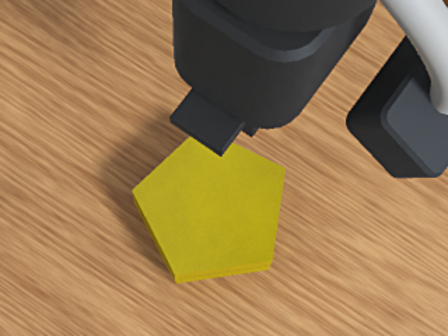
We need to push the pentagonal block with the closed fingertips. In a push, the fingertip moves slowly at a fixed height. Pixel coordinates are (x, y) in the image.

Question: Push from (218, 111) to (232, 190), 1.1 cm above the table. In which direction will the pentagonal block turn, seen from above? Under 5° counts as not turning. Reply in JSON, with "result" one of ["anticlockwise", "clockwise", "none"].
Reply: {"result": "clockwise"}
